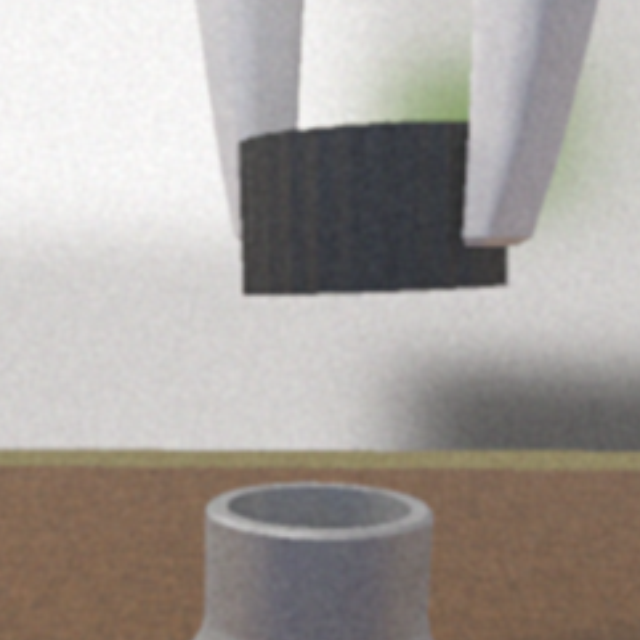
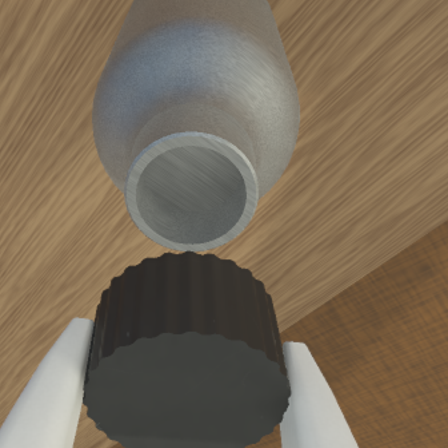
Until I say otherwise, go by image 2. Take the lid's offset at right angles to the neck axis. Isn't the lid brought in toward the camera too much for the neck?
No

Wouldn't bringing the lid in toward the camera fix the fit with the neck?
Yes

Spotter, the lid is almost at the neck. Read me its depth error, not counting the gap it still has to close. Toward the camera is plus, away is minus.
-13.5 mm

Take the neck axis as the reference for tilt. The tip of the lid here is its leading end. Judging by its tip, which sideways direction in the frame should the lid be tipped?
Right
